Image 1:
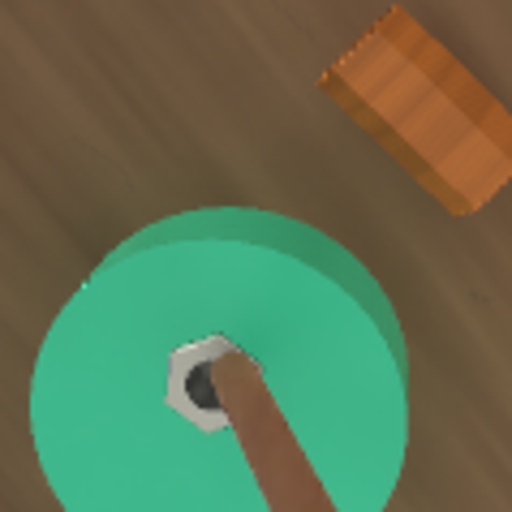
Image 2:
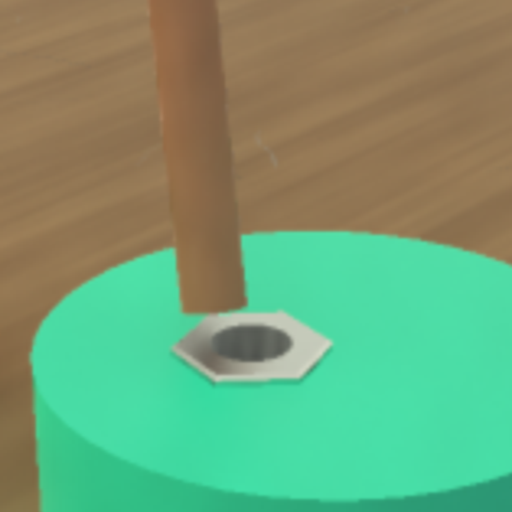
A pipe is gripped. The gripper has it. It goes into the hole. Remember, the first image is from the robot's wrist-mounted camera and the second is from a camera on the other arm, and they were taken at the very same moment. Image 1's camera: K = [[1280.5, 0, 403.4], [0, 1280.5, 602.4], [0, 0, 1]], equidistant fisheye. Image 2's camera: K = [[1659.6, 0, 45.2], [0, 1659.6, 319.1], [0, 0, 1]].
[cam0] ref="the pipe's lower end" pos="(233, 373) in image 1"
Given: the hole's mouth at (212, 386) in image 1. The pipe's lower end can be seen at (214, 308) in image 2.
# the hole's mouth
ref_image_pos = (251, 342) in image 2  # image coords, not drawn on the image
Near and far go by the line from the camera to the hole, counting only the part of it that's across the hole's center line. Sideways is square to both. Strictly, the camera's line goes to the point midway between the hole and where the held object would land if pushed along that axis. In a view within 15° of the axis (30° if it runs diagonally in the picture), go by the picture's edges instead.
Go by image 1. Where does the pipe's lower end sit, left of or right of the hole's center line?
Right
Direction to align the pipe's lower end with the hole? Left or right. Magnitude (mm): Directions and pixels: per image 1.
Left, 2.2 mm
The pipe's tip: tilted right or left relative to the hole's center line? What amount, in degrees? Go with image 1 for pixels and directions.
Left, 15°
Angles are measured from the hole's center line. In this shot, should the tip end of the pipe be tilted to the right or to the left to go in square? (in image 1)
It should be tilted to the right.
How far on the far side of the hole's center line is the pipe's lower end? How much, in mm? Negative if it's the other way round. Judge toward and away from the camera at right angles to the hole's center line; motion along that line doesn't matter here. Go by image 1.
-4.2
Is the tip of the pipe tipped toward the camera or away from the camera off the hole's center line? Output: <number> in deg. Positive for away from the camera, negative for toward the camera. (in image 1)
8
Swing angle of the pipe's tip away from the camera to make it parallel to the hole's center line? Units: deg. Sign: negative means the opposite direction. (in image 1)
-8
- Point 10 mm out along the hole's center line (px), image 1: (202, 411)
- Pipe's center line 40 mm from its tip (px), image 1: (285, 477)
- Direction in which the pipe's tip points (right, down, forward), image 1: [-0.28, -0.48, 0.83]
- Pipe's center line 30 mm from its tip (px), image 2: (184, 21)
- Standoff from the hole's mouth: 2.6 mm
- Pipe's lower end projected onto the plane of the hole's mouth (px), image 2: (214, 330)
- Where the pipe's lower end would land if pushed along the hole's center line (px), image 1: (235, 367)
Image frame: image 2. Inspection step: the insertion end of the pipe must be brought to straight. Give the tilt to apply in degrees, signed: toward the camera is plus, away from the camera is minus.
-16°
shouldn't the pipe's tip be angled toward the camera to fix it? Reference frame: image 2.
no
